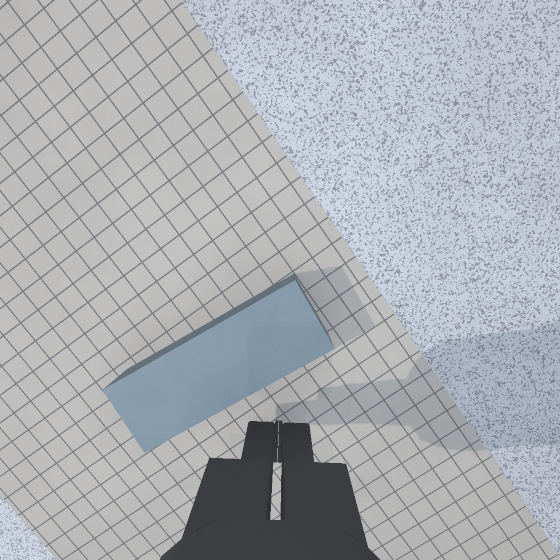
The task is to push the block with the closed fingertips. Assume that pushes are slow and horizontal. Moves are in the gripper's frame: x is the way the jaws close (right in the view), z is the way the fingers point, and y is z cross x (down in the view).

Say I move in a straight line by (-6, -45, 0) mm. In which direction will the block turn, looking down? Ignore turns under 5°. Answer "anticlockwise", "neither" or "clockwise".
anticlockwise
